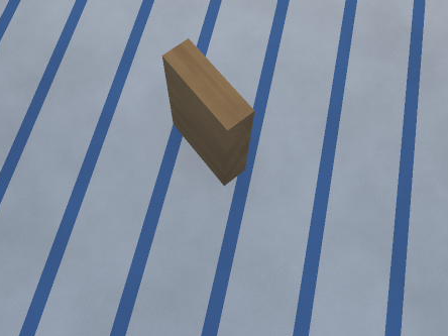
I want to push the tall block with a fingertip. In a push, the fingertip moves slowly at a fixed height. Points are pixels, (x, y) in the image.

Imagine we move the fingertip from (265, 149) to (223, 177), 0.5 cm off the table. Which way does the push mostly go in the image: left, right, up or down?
left

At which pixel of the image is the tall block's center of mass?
(207, 118)

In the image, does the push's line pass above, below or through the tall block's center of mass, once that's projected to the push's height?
Below it

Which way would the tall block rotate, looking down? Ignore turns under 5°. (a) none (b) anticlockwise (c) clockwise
c
